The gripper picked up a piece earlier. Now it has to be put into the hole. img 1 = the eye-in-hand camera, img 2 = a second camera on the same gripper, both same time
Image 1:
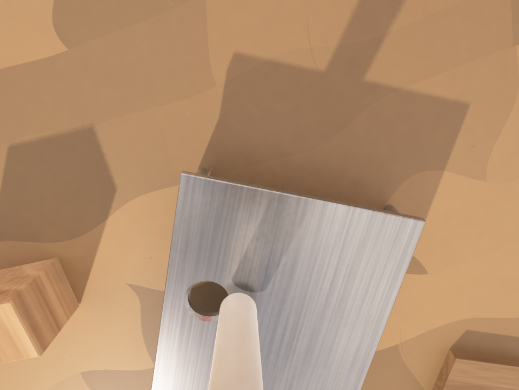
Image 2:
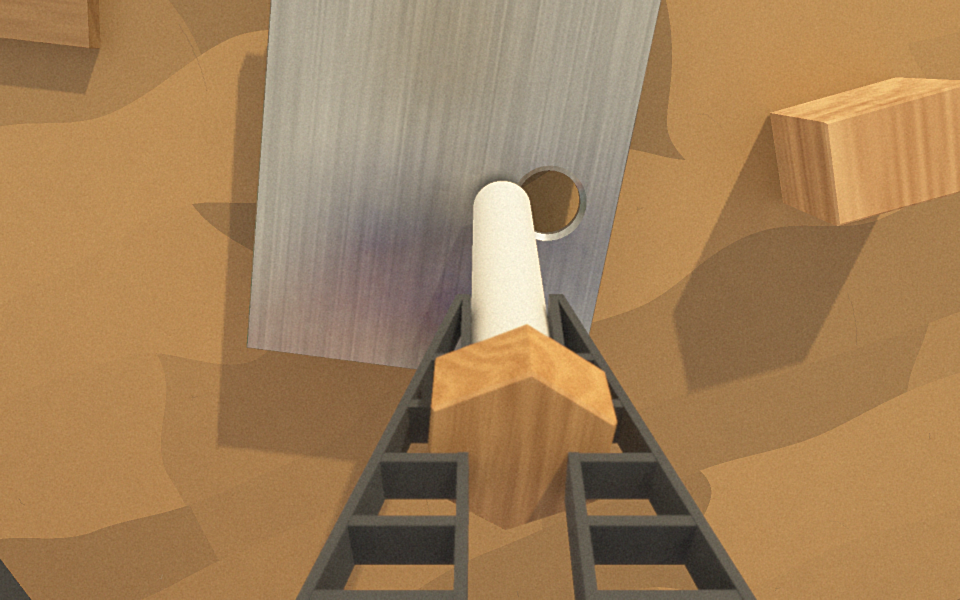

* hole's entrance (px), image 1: (207, 301)
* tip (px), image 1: (238, 310)
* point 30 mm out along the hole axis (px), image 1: (195, 354)
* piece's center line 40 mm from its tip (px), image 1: (236, 370)
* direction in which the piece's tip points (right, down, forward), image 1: [-0.04, -0.13, 0.99]
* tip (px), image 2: (501, 208)
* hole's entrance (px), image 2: (548, 203)
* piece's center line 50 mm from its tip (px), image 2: (508, 303)
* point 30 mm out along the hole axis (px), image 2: (565, 227)
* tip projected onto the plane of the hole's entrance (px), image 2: (500, 204)
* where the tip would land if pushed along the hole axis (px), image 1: (239, 302)
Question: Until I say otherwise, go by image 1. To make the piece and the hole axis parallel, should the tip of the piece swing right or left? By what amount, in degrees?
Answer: right, 1°
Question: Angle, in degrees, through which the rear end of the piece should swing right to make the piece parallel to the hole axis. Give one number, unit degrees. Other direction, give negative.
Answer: -1
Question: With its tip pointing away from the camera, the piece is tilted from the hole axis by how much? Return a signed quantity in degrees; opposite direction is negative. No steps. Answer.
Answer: +12
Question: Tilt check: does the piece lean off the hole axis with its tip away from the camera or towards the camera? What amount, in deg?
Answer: away, 12°
